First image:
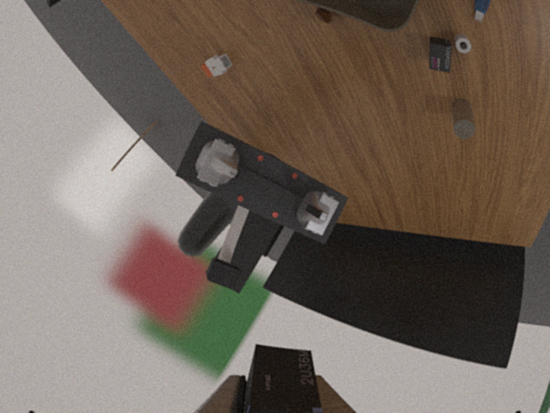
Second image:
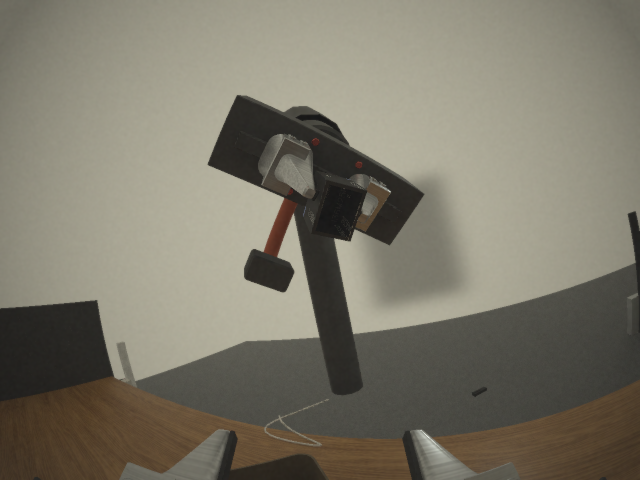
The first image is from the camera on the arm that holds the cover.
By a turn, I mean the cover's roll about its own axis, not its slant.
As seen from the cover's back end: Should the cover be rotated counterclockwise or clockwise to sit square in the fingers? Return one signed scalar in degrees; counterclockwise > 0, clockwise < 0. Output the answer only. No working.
11

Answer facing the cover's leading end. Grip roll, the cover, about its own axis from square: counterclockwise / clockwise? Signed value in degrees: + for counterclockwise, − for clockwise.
11

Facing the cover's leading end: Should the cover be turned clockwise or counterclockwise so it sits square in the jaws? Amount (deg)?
clockwise, 11°
